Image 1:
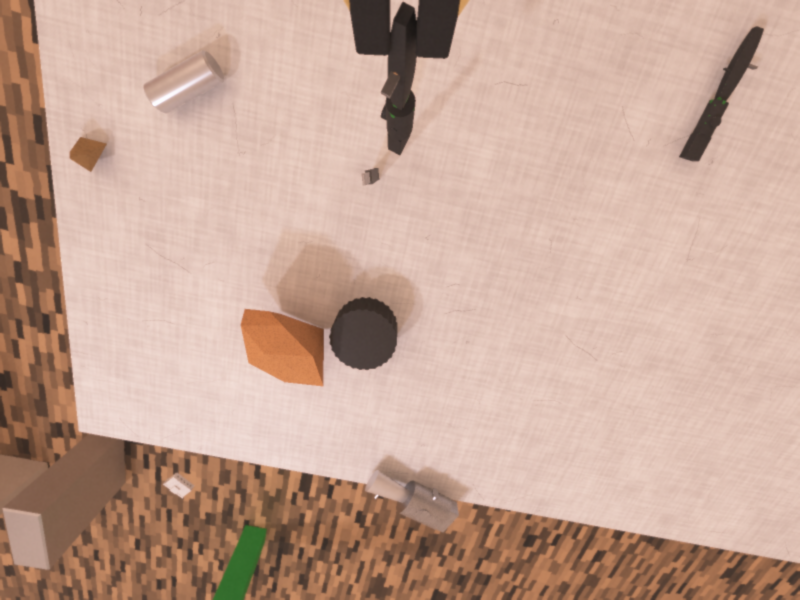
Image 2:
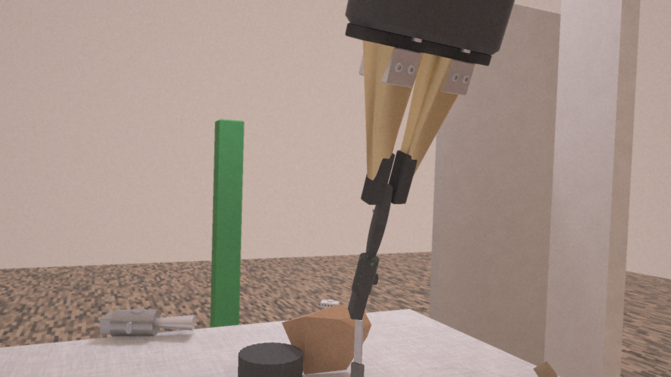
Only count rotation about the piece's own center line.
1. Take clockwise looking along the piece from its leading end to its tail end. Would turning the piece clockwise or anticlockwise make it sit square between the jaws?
Clockwise
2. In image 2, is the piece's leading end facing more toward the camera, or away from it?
Away
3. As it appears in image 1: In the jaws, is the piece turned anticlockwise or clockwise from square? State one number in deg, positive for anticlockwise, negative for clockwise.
-25
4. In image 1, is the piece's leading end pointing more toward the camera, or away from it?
Away
